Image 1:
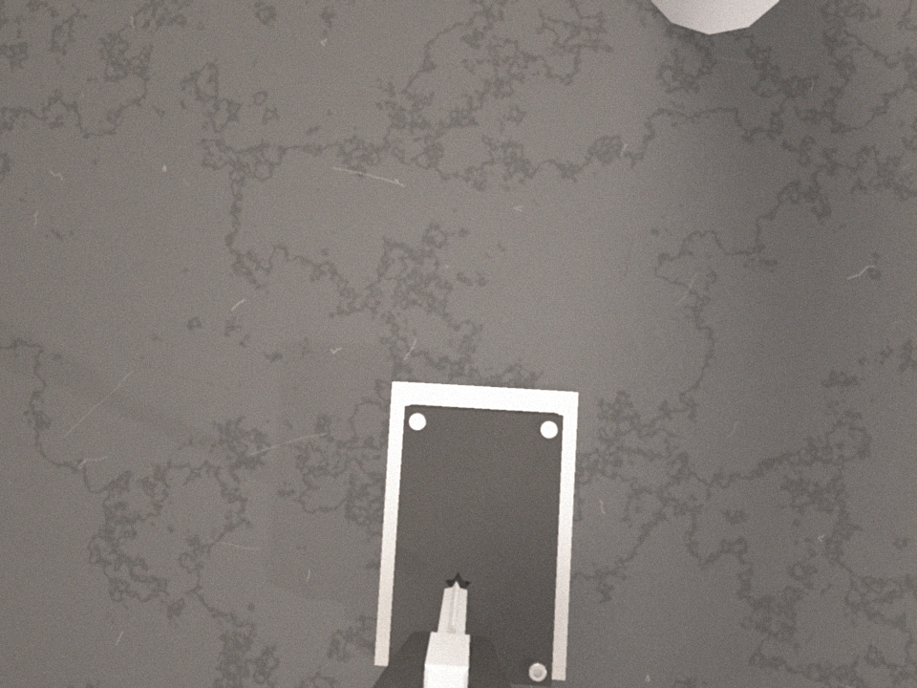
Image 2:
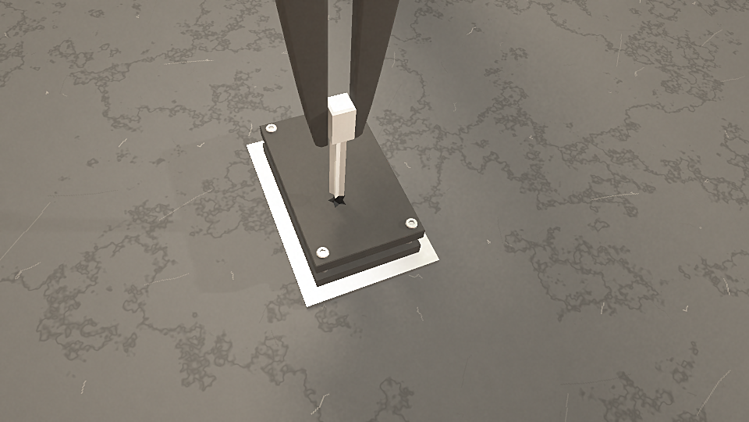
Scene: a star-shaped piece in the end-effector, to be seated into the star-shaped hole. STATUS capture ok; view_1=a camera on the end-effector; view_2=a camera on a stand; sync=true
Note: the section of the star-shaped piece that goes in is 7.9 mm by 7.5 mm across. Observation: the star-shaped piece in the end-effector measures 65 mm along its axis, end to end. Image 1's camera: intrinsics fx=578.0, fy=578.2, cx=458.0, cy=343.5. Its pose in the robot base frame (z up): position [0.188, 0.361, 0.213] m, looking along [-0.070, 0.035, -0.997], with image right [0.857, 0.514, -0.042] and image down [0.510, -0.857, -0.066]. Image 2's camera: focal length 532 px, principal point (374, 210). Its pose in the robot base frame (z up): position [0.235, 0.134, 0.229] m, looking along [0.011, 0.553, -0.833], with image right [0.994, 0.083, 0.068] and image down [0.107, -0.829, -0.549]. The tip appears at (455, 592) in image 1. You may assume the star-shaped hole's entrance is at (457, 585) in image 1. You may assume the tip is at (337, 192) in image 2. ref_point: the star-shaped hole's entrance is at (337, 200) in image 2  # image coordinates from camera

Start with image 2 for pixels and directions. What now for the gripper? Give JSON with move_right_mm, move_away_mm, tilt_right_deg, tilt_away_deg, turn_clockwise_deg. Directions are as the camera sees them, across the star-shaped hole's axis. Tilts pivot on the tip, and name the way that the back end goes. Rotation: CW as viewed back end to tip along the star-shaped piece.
{"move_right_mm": 0.3, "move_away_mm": 0.1, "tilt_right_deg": 0, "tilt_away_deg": 0, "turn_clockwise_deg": 0}
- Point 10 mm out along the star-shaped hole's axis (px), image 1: (456, 596)
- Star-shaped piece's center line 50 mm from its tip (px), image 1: (448, 660)
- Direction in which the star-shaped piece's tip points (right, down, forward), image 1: [0.04, 0.07, 1.00]
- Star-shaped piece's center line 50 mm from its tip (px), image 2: (339, 126)
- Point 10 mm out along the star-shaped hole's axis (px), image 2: (337, 189)
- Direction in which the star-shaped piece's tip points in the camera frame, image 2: [-0.08, 0.55, 0.83]
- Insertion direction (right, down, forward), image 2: [-0.07, 0.55, 0.83]
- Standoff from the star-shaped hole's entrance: 6.9 mm
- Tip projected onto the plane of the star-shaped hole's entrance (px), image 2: (337, 200)
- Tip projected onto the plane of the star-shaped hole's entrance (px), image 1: (456, 585)
